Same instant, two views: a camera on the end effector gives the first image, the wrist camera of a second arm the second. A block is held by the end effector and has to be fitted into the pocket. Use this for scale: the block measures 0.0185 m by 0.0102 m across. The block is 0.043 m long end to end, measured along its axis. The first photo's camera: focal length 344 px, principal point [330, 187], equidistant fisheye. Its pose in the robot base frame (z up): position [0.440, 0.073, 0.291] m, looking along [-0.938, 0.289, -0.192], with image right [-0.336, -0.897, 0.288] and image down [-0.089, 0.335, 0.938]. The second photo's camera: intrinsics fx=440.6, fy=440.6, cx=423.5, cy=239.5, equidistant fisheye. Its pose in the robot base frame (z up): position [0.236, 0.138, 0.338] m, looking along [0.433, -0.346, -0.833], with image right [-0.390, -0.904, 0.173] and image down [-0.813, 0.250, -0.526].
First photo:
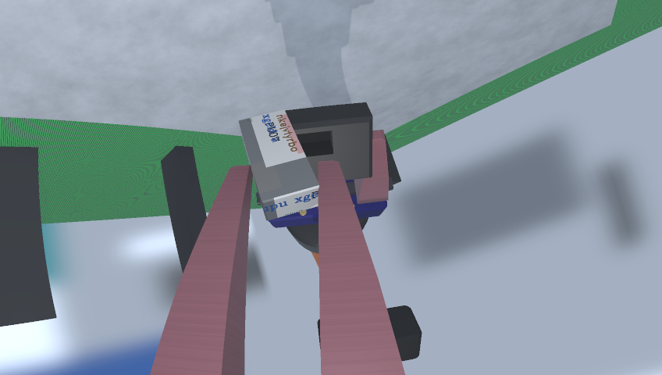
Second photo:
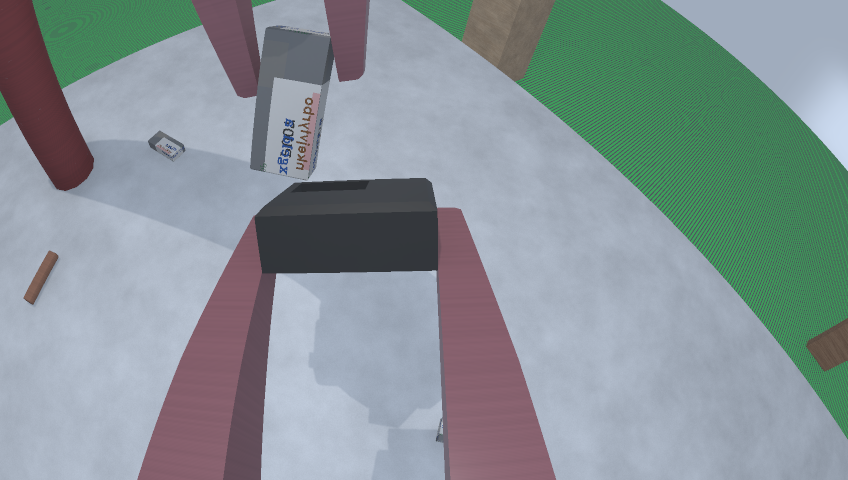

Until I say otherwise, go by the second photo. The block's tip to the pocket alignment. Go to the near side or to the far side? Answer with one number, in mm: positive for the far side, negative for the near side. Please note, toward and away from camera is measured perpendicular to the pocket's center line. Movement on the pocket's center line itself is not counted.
-18.1
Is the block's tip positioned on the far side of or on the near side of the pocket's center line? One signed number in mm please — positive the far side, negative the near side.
+18.1
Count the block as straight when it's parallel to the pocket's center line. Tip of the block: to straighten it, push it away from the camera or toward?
Toward
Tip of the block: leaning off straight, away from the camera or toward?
Away
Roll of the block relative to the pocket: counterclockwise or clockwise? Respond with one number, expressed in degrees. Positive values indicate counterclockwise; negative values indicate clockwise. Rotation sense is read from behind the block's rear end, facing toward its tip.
-1
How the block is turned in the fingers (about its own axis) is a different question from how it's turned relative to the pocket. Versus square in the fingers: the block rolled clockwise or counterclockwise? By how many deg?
clockwise, 3°
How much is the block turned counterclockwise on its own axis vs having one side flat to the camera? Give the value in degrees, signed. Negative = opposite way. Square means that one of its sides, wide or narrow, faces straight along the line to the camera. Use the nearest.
-16
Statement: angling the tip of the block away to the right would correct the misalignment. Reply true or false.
true
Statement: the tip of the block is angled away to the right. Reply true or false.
false
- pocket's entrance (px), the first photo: [309, 145]
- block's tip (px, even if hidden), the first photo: [262, 124]
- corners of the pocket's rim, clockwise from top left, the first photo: [284, 135], [332, 130], [333, 153], [288, 159]
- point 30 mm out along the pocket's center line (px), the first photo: [313, 188]
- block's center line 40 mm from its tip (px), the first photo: [290, 198]
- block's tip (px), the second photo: [283, 169]
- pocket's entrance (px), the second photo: [331, 186]
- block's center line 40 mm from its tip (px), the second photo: [301, 39]
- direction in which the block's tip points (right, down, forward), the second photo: [-0.23, 0.84, 0.48]
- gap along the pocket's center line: 3.2 mm
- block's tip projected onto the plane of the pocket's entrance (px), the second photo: [284, 179]
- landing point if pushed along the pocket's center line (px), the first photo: [263, 120]
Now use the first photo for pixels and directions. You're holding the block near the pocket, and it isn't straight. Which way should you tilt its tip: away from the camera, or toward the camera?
away
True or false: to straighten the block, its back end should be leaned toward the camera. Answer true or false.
true
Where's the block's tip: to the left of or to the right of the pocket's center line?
left
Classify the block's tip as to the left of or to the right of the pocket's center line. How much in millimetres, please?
left, 19.3 mm
